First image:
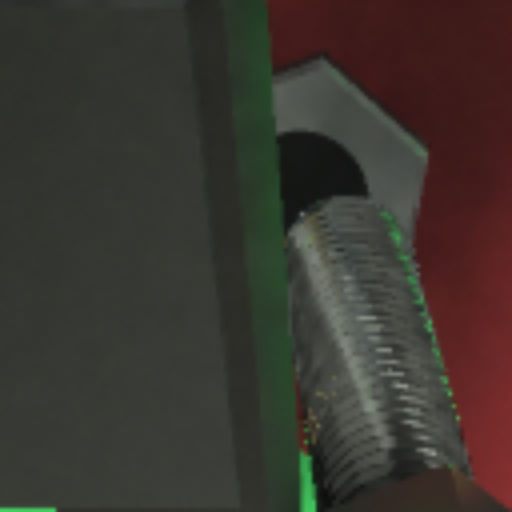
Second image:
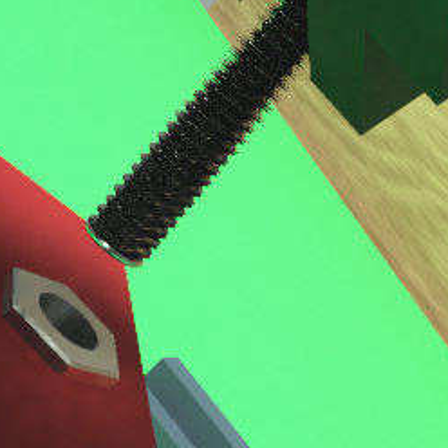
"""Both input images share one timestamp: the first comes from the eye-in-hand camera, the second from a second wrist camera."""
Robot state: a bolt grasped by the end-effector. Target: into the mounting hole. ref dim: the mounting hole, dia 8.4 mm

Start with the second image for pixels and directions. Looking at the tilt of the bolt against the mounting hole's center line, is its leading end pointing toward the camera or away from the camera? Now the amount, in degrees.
2.2° toward
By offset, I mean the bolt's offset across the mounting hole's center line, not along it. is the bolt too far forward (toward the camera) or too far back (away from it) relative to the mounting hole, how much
too far back, 1.7 mm
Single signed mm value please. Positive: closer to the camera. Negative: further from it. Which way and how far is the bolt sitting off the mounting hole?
-1.7
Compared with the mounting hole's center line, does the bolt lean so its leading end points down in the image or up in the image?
Down
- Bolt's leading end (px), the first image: (346, 261)
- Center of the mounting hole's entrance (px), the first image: (301, 201)
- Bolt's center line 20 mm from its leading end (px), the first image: (375, 399)
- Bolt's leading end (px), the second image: (112, 245)
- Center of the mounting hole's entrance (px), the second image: (69, 321)
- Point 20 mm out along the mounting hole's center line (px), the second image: (198, 193)
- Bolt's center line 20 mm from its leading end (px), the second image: (230, 103)
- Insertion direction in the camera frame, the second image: [-0.72, 0.68, 0.16]
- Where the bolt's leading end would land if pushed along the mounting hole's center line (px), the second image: (56, 300)
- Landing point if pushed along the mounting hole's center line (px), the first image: (350, 207)
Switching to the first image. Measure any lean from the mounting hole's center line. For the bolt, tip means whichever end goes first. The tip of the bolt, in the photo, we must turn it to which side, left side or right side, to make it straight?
right
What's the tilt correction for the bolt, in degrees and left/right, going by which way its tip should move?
5.7° right
